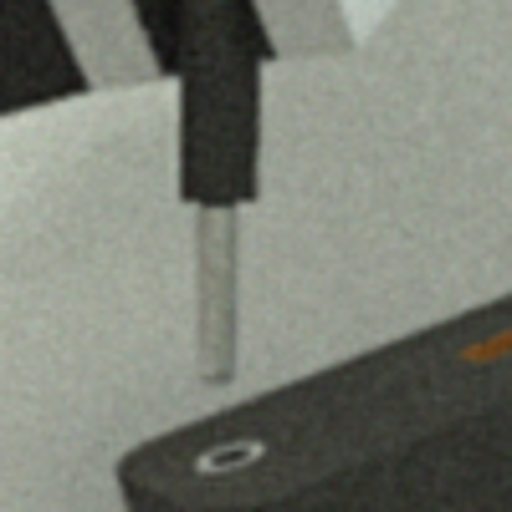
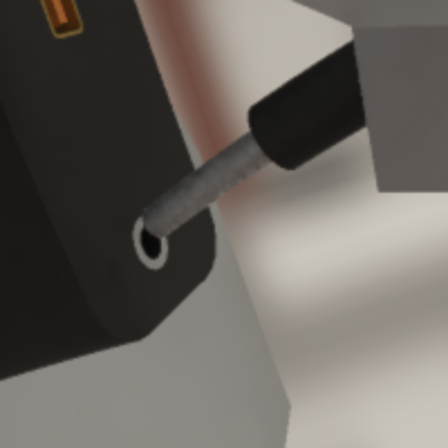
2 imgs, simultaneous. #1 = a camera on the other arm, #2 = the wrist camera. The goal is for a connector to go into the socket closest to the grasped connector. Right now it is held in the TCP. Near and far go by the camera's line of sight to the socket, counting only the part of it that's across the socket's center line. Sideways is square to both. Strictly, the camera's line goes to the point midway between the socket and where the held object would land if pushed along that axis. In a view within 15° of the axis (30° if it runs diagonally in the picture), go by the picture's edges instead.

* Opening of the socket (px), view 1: x=230, y=457
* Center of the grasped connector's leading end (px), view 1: x=216, y=381
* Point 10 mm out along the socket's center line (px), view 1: x=205, y=363
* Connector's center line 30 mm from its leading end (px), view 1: x=220, y=74
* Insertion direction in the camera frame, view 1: [0.28, 0.85, 0.44]
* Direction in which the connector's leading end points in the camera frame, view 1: [0.01, 0.94, 0.34]
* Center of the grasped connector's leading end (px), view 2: x=152, y=225
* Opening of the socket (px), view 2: x=150, y=242
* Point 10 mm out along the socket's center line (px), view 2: x=219, y=221
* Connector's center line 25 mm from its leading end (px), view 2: x=331, y=100
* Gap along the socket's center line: 5.8 mm
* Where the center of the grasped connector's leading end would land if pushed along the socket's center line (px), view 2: x=112, y=238
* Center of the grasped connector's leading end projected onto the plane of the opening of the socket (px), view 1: x=230, y=433
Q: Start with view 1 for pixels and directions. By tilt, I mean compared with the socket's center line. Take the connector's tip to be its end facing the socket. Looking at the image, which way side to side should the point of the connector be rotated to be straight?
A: Right
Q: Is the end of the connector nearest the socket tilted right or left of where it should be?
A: left
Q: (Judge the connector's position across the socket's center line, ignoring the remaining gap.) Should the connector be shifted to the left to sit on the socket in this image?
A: Yes
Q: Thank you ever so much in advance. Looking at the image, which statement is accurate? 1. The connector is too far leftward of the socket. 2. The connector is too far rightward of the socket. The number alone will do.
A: 2
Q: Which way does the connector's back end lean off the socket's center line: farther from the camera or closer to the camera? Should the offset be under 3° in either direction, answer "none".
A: Farther
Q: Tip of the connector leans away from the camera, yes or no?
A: No
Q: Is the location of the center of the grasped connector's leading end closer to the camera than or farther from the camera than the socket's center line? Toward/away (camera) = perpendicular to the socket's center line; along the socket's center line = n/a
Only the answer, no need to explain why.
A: Farther
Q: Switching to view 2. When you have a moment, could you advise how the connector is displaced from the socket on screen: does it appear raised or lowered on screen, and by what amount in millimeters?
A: Raised, 1.9 mm
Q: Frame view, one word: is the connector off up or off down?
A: up
